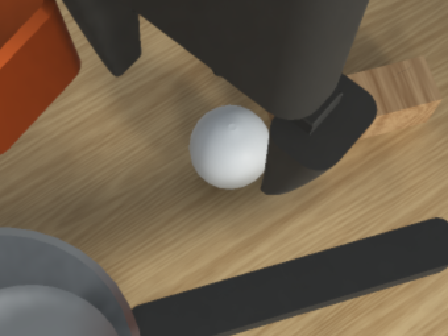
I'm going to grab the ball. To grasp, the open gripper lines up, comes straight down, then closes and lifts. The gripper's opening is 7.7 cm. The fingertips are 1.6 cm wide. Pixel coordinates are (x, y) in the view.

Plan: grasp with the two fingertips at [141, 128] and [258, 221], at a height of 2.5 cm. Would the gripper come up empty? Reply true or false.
true
